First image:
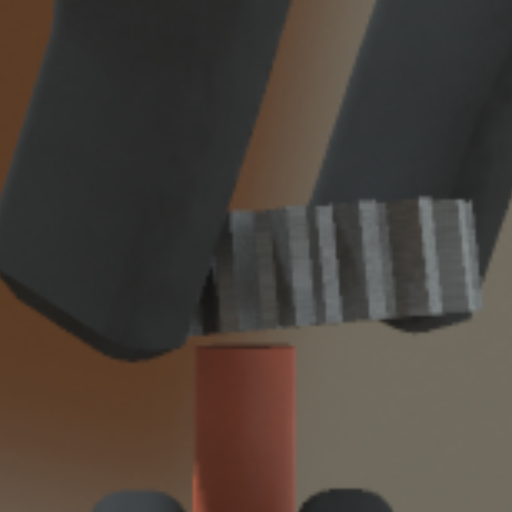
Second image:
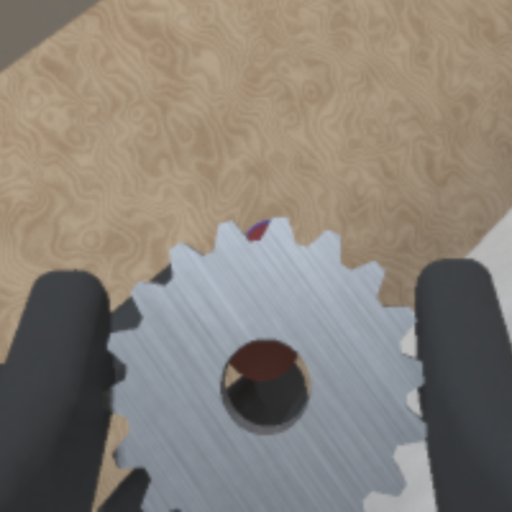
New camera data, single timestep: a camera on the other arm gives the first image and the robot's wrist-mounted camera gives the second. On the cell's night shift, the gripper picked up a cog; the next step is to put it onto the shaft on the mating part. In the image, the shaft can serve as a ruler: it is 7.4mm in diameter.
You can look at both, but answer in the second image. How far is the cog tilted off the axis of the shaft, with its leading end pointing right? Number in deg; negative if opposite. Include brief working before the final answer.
Leading end at (268, 380)
10 mm back along its center line: (264, 388)
If it were straight, that would be at (267, 399)
The difference has a component of 2.7 px left
At about 11.85 px/mm, that's 2.7 / 11.85 = 0.2 mm
Its tail end leans asin(0.2 / 10) = 1° that way, so its leading end points right
Final answer: 1

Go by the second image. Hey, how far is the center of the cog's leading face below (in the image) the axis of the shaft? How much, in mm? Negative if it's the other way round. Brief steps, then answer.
Leading end at (268, 380), shaft at (261, 339)
Gap along the axis ≈ 1.4 mm
Pushed straight on, it lands at (268, 378)
Its miss has a component of 39.1 px down in the image
Scale that way ≈ 11.35 px/mm
Offset = 39.1 / 11.35 = 3.4 mm
Final answer: 3.4

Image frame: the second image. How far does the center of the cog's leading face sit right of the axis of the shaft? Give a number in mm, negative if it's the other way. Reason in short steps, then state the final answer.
Leading end at (268, 380), shaft at (261, 339)
Gap along the axis ≈ 1.4 mm
Pushed straight on, it lands at (268, 378)
Its miss has a component of 6.8 px right
Scale that way ≈ 10.79 px/mm
Offset = 6.8 / 10.79 = 0.6 mm
Final answer: 0.6

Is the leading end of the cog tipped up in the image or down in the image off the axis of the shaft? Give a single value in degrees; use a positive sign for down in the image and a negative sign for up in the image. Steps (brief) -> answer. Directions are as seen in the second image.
Leading end at (268, 380)
10 mm back along its center line: (264, 388)
If it were straight, that would be at (267, 399)
The difference has a component of 11.0 px up in the image
At about 12.53 px/mm, that's 11.0 / 12.53 = 0.9 mm
Its tail end leans asin(0.9 / 10) = 5° that way, so its leading end points down in the image
Final answer: 5
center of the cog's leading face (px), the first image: (286, 327)
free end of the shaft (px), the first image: (245, 346)
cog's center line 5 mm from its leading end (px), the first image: (280, 257)
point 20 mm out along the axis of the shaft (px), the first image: (244, 72)
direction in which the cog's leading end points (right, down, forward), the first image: [0.09, 0.97, -0.21]
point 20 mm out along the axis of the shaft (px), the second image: (258, 372)
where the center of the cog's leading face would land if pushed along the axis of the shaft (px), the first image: (286, 347)
